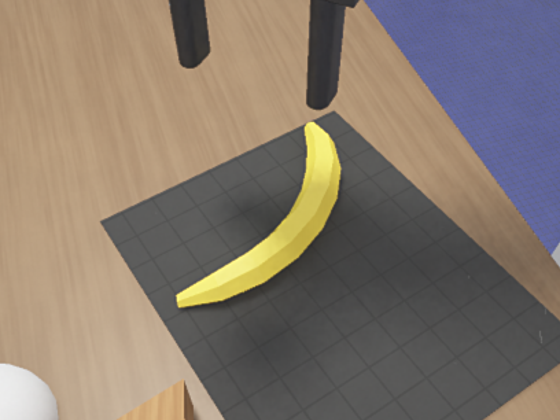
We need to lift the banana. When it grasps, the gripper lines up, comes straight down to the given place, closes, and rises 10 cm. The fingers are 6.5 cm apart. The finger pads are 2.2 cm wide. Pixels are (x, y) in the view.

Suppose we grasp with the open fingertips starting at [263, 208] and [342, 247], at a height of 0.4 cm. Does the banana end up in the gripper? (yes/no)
yes
